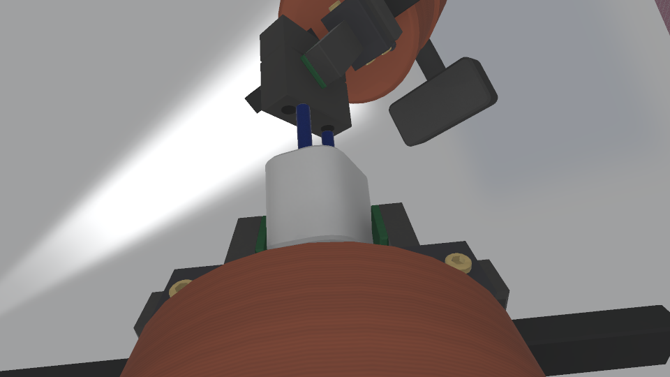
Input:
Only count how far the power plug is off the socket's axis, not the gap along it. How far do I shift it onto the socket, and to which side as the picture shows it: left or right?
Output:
2.2 mm to the left

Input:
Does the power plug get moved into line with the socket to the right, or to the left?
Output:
left

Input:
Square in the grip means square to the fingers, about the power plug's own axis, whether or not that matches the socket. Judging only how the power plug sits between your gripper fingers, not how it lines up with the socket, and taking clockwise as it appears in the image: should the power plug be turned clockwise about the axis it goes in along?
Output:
Yes

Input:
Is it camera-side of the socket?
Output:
Yes.

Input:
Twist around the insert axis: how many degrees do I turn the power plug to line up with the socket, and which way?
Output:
19°, counterclockwise

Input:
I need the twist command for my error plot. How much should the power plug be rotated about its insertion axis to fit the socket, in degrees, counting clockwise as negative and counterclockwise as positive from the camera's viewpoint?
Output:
19°
